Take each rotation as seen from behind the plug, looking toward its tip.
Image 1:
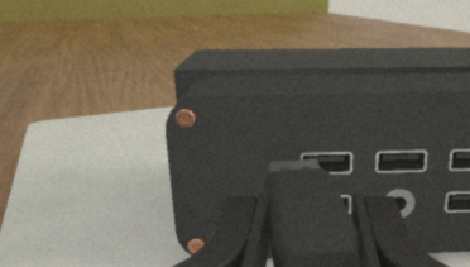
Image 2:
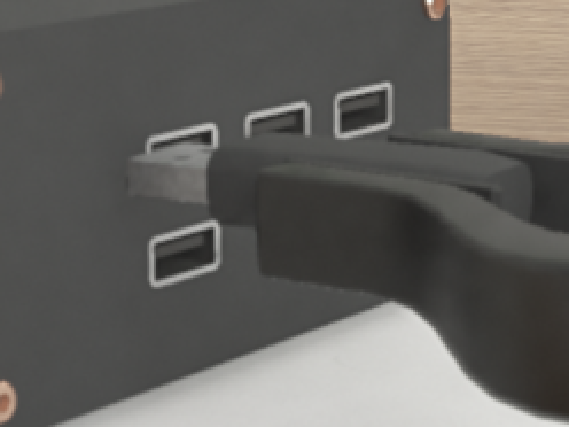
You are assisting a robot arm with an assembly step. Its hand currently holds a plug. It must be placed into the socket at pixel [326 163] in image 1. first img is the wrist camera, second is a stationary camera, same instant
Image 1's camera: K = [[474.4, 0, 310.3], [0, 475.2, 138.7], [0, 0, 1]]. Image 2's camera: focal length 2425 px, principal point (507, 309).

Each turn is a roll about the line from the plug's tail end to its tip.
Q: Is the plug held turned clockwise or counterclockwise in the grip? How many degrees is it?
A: 0°
